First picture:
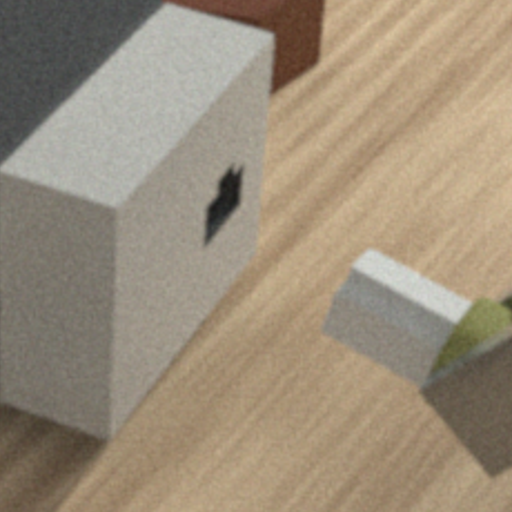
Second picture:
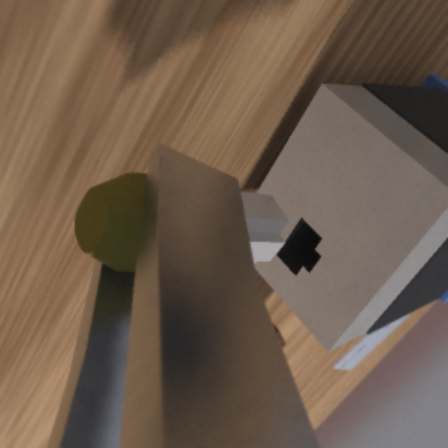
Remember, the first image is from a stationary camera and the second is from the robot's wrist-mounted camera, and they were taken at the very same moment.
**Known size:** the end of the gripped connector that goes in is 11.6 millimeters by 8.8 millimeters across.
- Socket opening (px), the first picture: [223, 205]
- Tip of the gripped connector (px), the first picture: [346, 290]
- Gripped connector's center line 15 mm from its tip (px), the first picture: [450, 347]
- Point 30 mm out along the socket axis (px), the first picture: [433, 272]
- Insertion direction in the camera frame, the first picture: [-0.91, -0.30, 0.29]
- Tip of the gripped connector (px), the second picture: [264, 229]
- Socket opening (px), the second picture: [298, 247]
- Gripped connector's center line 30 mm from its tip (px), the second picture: [126, 222]
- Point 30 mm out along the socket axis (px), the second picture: [203, 272]
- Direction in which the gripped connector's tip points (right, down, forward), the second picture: [0.77, 0.08, 0.64]
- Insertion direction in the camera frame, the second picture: [0.70, -0.10, 0.71]
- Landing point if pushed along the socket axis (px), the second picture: [331, 215]
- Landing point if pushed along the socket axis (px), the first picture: [187, 238]
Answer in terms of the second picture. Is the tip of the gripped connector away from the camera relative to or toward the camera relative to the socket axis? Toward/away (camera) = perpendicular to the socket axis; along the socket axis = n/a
Toward
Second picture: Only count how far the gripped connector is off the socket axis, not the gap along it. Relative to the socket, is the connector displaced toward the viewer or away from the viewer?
Toward the viewer
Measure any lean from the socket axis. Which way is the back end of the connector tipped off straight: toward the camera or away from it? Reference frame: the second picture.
The back end is tipped away from the camera.
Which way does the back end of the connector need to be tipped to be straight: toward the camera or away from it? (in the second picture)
The back end needs to be tipped toward the camera.
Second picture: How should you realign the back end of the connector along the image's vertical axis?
Tilt it down
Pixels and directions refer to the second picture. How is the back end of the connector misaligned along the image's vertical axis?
Tilted up
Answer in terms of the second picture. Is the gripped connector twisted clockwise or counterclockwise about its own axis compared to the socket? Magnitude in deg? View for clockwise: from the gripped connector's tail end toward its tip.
Clockwise, 3.9°
